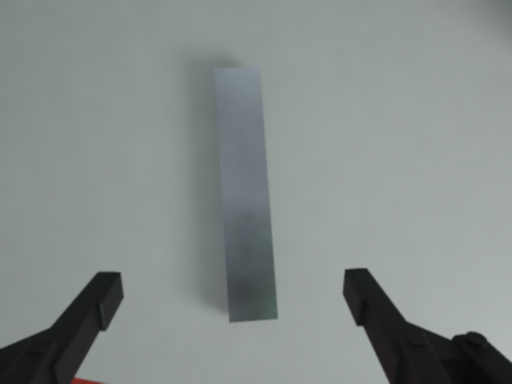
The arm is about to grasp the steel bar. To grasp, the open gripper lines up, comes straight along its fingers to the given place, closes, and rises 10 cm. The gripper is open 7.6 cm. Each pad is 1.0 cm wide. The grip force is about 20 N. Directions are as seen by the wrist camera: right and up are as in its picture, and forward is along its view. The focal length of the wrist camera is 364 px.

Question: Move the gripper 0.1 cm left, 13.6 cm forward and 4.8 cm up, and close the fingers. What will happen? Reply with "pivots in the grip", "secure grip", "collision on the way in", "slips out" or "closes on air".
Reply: secure grip

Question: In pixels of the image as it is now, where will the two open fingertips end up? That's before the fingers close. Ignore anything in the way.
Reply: (190, 169) and (296, 168)
